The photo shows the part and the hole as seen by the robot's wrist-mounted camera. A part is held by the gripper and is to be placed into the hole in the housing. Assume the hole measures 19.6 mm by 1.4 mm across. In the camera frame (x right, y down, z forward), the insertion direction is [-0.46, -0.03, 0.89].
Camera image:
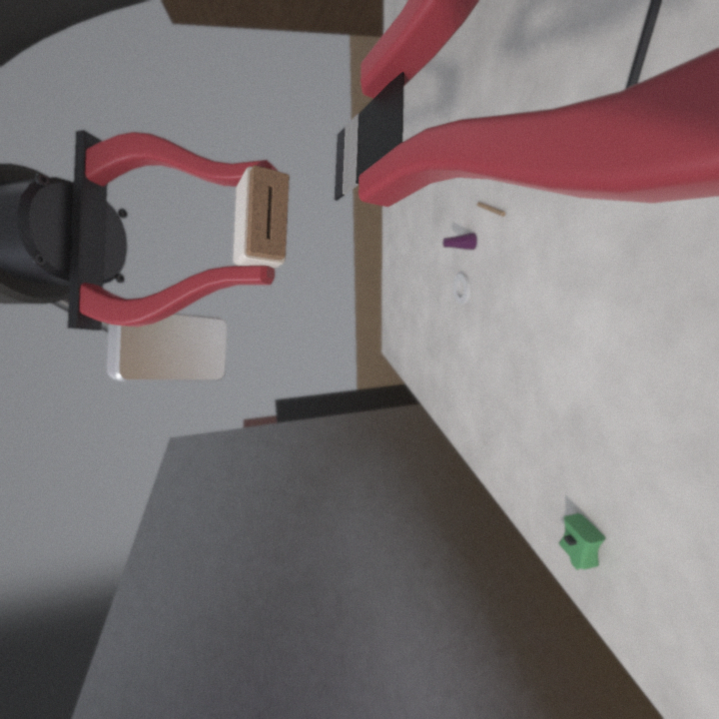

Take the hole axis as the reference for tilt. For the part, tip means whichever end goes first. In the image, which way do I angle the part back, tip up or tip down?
Tip up

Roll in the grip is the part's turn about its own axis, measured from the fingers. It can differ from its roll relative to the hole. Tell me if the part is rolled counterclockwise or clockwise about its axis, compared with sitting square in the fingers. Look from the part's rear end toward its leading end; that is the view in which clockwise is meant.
Clockwise

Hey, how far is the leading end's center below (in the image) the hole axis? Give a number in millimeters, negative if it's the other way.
1.7

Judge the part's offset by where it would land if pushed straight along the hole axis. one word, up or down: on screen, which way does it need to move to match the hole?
up

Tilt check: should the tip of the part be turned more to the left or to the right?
right

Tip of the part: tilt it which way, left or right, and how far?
8.2° to the right

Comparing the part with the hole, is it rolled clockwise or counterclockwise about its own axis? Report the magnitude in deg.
3.7° clockwise
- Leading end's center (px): (337, 167)
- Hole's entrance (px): (269, 212)
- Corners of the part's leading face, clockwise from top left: (337, 134), (339, 136), (337, 201), (334, 200)
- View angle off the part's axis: 44.0°
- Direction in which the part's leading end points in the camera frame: [-0.58, 0.09, 0.81]
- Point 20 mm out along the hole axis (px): (286, 194)
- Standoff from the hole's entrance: 49.1 mm
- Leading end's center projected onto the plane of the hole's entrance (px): (283, 218)
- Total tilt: 10.6°
